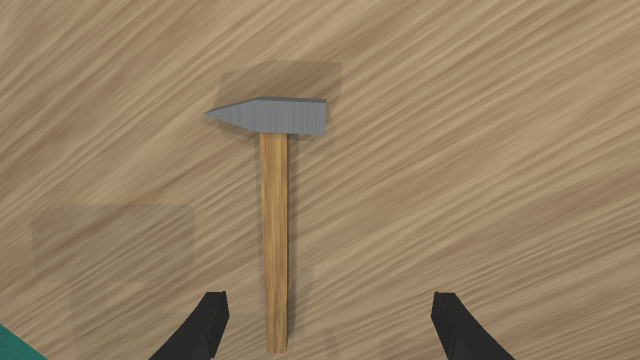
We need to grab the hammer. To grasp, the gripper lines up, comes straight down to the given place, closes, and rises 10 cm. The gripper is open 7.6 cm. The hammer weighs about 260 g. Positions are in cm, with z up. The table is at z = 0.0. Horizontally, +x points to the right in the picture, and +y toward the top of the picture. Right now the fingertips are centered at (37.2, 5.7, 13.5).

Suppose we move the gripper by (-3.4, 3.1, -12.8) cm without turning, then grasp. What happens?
It's held firmly, and lifts cleanly.

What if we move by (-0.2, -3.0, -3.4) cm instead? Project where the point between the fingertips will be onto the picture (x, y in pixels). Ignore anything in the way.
(323, 298)

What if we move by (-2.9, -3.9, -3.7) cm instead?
(273, 308)

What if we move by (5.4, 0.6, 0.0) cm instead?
(478, 292)

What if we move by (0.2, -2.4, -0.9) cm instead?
(333, 331)

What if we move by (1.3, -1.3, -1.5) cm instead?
(358, 301)

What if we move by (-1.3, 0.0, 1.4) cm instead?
(290, 335)

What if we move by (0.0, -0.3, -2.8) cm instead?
(328, 263)
